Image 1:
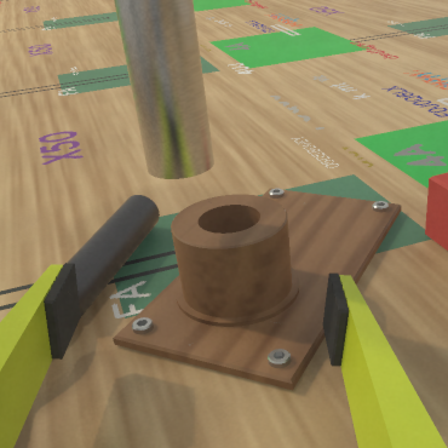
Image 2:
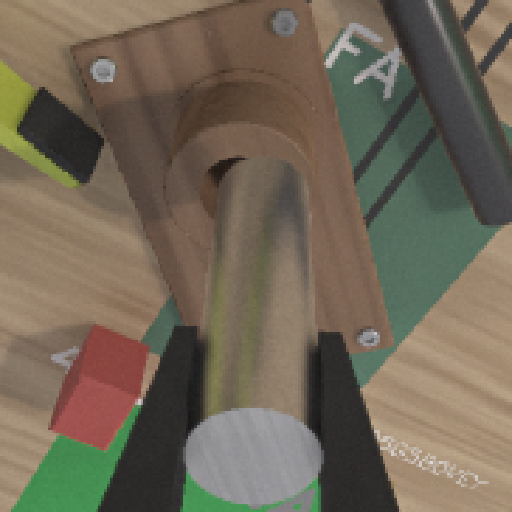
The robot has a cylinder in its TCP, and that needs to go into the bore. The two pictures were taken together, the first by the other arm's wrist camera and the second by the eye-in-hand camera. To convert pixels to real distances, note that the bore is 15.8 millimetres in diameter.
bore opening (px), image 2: [240, 193]
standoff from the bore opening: 1.61 cm
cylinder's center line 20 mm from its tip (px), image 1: [166, 77]
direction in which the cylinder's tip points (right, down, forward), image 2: [0.01, -0.55, 0.84]
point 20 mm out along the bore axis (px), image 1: [219, 141]
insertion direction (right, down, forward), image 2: [0.01, -0.55, 0.84]
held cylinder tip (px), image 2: [263, 196]
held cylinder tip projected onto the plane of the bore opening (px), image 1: [191, 227]
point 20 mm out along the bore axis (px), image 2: [235, 251]

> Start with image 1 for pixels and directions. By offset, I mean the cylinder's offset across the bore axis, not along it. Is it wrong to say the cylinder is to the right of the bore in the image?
Yes

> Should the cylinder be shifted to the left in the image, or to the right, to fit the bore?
It should be shifted to the right.
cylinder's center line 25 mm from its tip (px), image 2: [260, 283]
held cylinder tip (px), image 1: [181, 165]
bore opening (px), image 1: [229, 218]
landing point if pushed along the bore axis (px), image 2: [265, 153]

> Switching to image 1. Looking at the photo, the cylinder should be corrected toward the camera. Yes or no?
No

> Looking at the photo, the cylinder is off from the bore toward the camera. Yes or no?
Yes
